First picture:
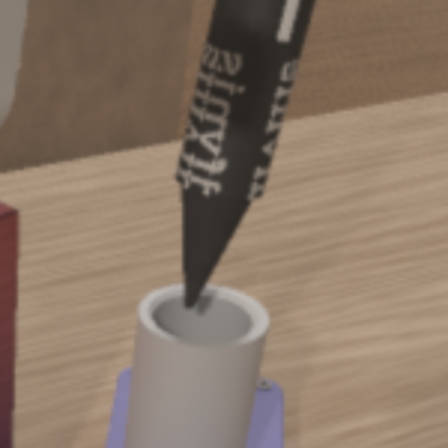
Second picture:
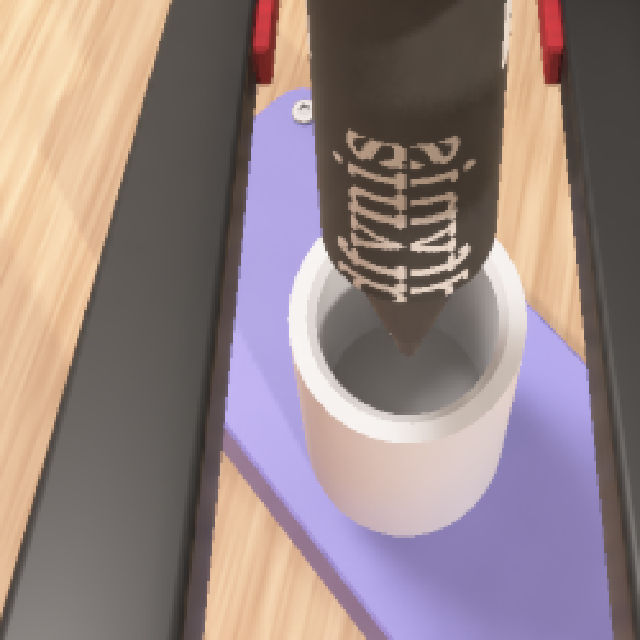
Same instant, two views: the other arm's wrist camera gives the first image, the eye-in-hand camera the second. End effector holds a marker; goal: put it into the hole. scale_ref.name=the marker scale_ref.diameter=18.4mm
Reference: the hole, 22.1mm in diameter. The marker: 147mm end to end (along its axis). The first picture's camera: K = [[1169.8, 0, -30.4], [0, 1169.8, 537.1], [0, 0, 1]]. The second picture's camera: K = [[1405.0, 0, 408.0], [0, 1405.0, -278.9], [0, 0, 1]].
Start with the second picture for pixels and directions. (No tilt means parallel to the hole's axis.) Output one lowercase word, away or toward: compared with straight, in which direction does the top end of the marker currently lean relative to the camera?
away
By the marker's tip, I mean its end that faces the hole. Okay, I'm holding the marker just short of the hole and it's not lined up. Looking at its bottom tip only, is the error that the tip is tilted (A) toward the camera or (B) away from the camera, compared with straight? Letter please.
A
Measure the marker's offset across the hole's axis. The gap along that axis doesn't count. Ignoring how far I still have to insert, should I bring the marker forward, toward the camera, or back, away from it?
I should bring it back.
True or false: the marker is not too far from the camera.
True
